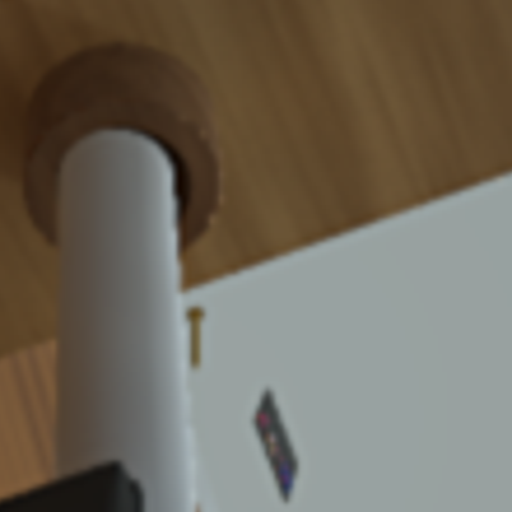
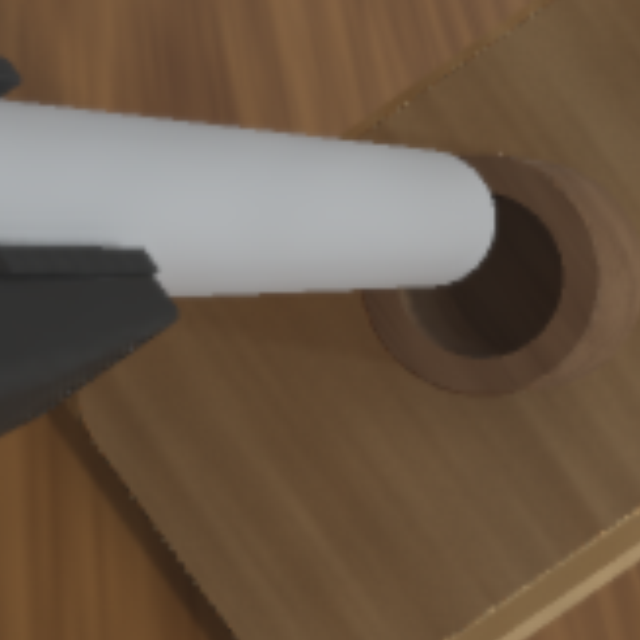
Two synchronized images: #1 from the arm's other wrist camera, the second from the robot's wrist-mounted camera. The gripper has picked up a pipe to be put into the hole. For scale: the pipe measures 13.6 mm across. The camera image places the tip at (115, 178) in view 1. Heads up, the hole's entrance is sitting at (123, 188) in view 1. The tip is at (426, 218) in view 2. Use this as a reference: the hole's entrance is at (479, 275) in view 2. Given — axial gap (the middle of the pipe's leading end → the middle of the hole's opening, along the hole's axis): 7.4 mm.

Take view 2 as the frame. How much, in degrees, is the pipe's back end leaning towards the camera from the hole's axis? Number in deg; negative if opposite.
0

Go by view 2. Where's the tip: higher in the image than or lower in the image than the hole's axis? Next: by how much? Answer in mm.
6 mm higher

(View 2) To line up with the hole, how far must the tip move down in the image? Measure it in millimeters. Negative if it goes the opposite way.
6

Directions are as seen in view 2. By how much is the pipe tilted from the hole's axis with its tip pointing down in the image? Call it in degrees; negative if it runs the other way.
0

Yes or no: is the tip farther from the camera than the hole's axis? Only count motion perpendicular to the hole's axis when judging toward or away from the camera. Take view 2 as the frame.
Yes

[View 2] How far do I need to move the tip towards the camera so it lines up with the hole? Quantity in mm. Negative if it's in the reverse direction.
2
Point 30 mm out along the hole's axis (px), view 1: (128, 331)
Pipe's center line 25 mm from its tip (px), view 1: (118, 301)
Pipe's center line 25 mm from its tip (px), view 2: (307, 213)
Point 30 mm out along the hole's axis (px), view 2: (347, 276)
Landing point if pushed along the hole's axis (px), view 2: (456, 219)
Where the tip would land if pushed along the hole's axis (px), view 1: (114, 146)

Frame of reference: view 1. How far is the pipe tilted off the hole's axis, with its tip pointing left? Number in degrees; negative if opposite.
0

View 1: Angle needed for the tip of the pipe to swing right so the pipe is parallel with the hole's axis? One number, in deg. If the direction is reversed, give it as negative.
0

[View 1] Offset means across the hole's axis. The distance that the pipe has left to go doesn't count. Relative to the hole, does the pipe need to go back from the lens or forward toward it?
Back from the lens, 6 mm.

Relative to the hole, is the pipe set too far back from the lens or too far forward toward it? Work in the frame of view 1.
Too far forward toward the lens, 6 mm.
